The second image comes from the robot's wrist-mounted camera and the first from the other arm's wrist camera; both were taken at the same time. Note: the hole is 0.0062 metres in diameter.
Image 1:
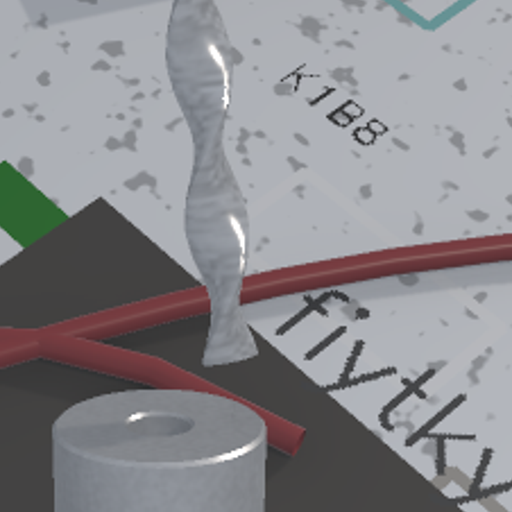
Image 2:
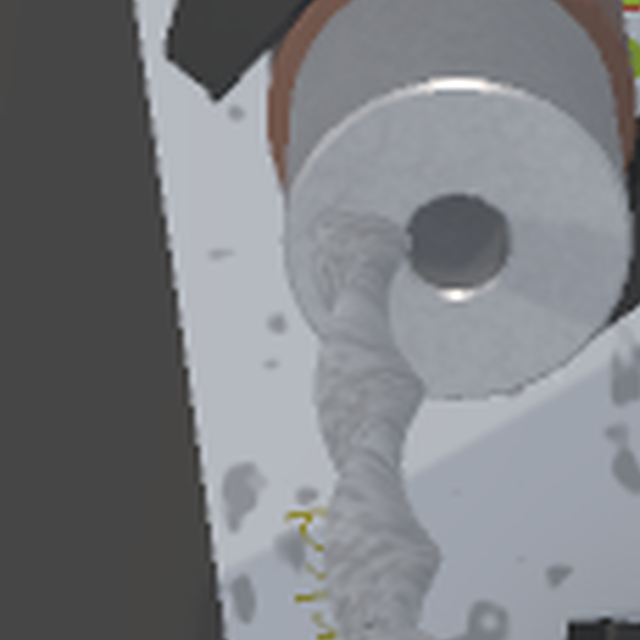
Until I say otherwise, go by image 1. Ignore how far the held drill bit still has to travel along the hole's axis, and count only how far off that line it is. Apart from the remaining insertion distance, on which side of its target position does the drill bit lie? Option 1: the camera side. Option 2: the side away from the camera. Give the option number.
2
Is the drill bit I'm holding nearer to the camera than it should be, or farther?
It's farther than it should be.
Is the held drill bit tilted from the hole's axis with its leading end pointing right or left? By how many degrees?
right, 7°
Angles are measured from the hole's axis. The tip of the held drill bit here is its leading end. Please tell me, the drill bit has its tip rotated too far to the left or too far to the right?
Too far to the right.
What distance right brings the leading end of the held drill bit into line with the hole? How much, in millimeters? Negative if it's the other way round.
-6.8
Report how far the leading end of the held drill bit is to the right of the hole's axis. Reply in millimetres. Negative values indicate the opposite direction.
6.8
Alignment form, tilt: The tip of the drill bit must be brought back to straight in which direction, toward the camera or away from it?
The tip must be brought back 4° away from the camera.
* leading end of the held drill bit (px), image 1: (230, 358)
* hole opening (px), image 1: (159, 423)
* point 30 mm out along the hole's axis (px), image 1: (159, 108)
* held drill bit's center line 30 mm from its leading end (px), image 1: (196, 35)
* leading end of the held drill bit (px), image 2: (359, 231)
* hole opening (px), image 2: (457, 246)
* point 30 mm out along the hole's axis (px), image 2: (467, 485)
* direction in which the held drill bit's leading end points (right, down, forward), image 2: [-0.04, -0.59, 0.81]
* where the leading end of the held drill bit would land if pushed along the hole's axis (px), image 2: (360, 187)
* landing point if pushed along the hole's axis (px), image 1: (229, 420)
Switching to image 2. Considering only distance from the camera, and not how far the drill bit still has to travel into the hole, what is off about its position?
It is too close to the camera
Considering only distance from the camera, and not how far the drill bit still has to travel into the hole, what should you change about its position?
Move it farther from the camera
